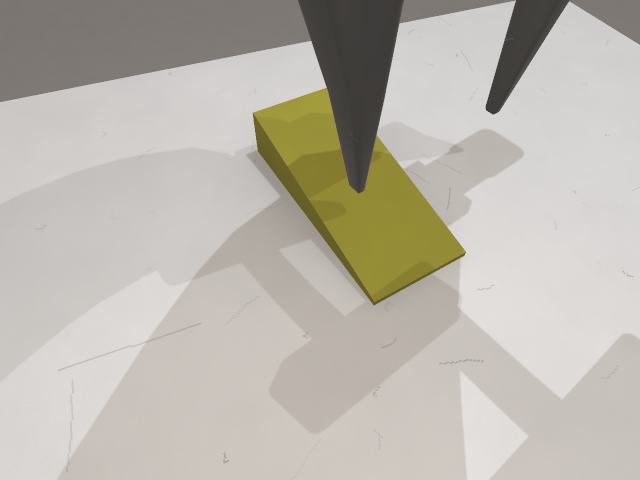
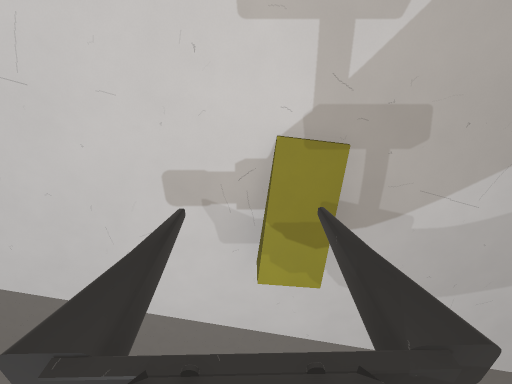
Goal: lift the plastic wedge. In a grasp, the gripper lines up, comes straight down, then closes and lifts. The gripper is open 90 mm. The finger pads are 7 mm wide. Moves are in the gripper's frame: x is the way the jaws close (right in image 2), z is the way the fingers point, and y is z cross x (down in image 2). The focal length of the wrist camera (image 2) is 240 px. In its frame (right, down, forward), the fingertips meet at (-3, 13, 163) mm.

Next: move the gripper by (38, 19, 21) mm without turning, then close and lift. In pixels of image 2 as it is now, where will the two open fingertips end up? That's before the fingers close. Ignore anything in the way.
(243, 217) and (356, 216)

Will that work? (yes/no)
yes
